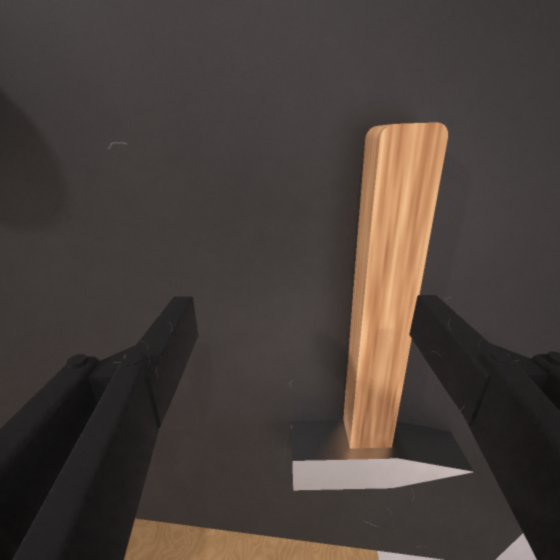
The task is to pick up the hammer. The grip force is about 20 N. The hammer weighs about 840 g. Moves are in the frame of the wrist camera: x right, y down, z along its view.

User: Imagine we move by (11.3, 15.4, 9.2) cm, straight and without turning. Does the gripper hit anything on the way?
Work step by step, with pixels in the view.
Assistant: Path of the gripper's tip: (304, 316) to (453, 517)
Height above the table: 5.8 cm to 4.0 cm
Nothing is in the way.
Answer: No

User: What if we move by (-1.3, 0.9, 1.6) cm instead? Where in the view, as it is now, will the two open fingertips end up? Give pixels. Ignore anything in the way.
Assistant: (176, 332) and (369, 331)

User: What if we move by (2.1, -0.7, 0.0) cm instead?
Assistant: (247, 300) and (464, 299)
